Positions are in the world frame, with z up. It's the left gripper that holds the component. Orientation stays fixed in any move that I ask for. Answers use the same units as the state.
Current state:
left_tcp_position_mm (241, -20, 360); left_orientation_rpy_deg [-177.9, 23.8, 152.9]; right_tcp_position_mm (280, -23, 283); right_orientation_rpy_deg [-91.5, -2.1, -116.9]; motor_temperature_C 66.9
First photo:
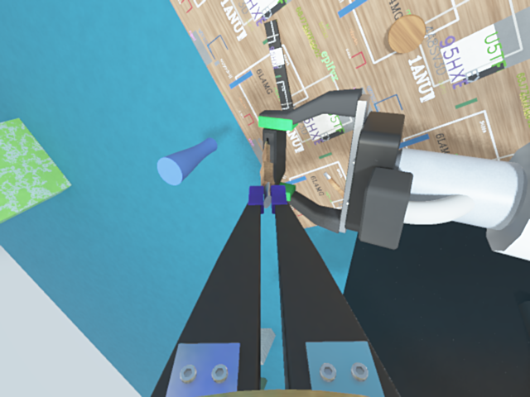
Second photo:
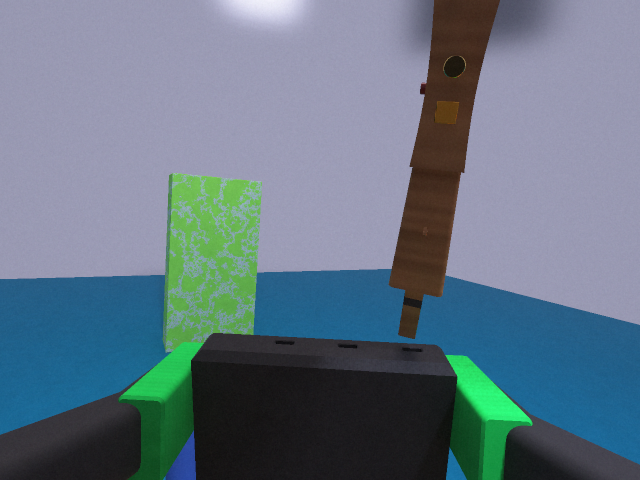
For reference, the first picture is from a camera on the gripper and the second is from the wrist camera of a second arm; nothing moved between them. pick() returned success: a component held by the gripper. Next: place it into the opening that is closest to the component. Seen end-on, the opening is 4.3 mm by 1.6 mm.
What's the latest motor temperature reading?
66.9 C
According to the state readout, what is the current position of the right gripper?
(280, -23, 283)
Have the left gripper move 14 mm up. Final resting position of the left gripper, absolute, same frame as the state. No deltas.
(241, -20, 374)
